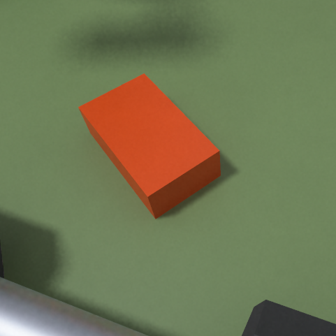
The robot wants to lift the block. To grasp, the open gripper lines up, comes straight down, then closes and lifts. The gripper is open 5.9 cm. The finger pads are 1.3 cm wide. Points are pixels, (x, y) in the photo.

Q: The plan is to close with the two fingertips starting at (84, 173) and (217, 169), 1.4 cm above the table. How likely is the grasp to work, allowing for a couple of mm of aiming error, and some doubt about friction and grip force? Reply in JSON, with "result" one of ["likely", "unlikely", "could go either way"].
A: {"result": "could go either way"}
